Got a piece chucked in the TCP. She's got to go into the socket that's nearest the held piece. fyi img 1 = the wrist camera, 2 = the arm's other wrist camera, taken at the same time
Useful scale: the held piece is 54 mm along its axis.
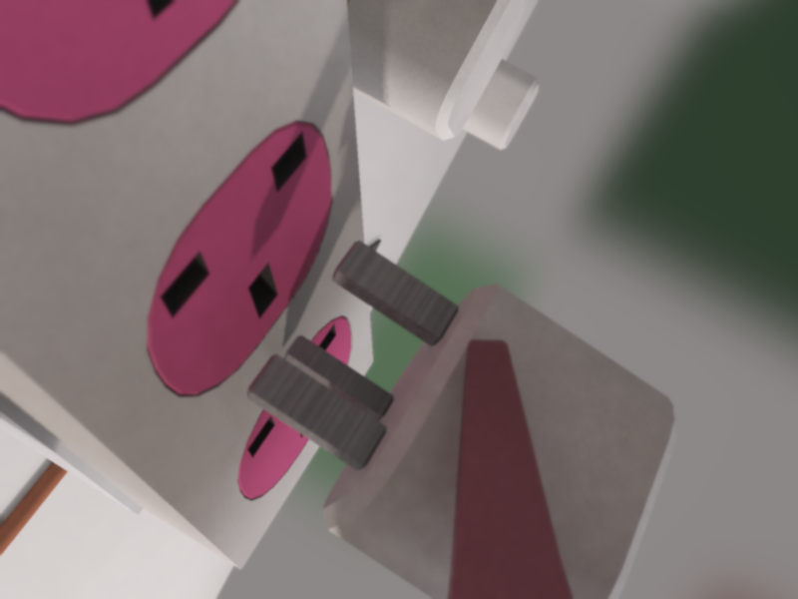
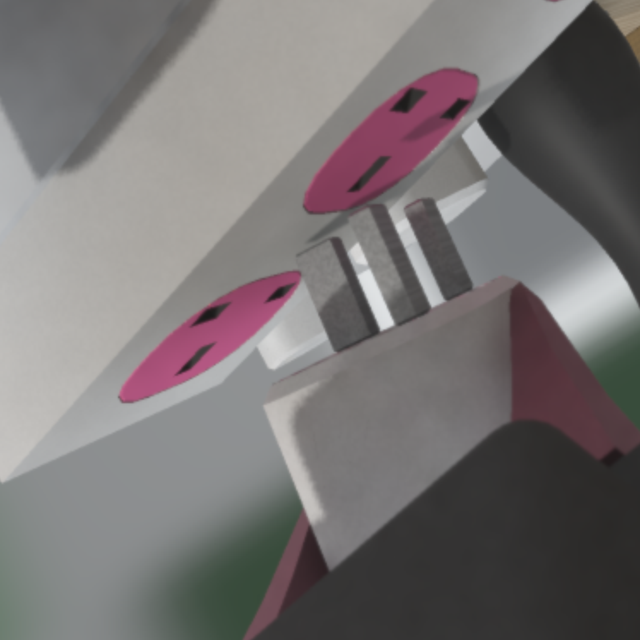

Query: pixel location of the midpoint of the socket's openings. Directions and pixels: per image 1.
(254, 262)

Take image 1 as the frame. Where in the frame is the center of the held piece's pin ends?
(295, 335)

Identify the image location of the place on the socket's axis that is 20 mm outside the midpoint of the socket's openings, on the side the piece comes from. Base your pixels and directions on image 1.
(381, 324)

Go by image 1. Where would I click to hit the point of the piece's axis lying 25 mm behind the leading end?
(428, 423)

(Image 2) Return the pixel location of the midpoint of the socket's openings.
(397, 144)

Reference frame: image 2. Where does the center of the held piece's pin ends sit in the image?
(349, 227)

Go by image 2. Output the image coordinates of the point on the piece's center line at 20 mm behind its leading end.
(396, 333)

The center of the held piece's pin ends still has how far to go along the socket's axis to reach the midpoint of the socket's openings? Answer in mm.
4.3 mm

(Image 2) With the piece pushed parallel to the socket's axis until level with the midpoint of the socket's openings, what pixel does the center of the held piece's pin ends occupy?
(334, 209)

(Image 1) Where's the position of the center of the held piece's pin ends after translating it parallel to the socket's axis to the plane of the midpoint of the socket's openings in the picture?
(272, 323)

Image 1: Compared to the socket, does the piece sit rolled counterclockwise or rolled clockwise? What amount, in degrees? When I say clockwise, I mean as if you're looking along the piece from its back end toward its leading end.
clockwise, 0.4 degrees

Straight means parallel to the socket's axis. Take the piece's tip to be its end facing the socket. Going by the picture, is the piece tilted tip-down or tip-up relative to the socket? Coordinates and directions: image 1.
tip-up

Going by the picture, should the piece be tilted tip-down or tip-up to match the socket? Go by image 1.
tip-down

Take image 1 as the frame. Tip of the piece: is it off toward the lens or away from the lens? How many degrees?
Toward the lens, 15.8°

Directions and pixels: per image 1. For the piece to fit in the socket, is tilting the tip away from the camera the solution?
Yes

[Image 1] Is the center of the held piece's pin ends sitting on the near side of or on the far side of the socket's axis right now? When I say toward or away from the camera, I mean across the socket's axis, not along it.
far side

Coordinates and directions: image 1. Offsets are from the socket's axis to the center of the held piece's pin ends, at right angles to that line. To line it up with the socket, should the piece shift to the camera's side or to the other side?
the camera's side
